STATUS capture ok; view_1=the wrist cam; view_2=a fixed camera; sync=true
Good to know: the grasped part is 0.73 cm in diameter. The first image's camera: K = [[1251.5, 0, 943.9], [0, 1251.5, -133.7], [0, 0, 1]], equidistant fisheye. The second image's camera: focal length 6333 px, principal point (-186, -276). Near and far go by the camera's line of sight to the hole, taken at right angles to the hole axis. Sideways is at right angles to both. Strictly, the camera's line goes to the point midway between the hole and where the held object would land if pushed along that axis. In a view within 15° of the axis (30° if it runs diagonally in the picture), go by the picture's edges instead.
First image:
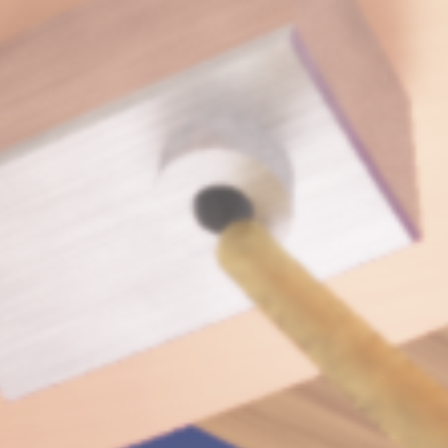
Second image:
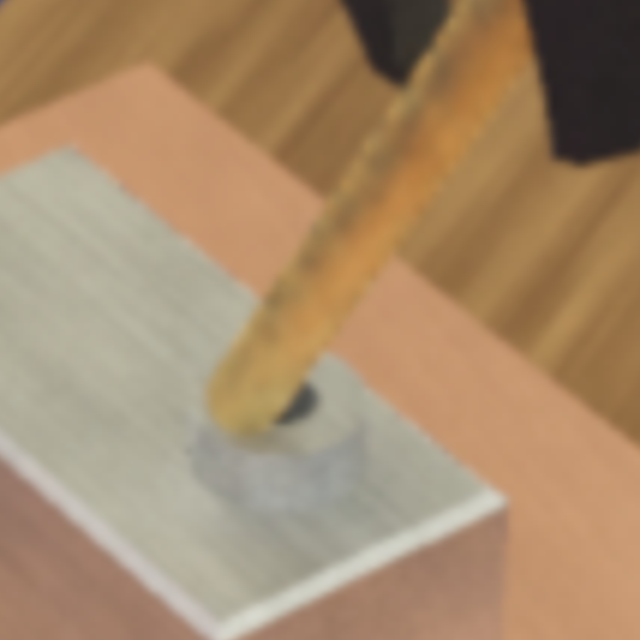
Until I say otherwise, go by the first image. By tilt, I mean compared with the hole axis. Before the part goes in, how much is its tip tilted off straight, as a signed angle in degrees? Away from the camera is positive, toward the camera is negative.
+14°
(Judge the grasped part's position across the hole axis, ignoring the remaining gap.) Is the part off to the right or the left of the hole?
It's off to the right.
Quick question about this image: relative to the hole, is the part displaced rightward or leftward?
It's displaced rightward.
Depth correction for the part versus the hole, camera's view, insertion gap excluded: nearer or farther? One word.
nearer
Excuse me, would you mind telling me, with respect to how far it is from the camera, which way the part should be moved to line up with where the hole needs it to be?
Nearer the camera
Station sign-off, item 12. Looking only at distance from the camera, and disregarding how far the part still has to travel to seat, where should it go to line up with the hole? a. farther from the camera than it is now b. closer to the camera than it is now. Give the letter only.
b
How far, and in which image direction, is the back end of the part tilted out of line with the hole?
29° to the right
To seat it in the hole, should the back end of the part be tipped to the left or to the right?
left
